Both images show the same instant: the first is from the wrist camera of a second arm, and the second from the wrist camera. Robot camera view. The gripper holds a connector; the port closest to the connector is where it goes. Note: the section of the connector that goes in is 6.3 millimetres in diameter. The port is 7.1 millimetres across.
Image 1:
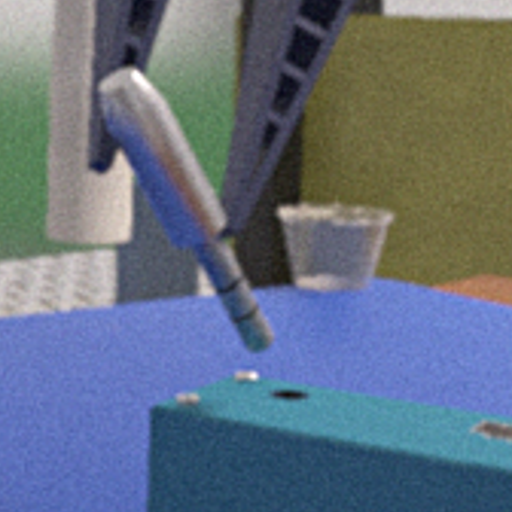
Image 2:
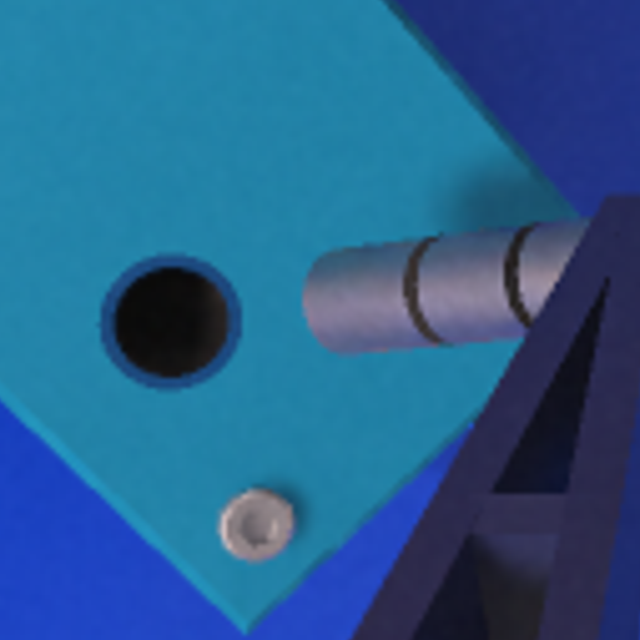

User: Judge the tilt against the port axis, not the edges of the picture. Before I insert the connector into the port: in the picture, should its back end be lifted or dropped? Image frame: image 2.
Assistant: Dropped

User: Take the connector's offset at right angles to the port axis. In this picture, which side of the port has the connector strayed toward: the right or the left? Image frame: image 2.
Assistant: It has strayed toward the right.

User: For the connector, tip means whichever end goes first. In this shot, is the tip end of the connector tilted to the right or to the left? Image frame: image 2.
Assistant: It's tilted to the left.

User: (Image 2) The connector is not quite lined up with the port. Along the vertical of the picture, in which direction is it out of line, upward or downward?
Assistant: Upward

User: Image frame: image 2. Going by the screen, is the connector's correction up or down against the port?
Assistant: The correction is down on the screen.
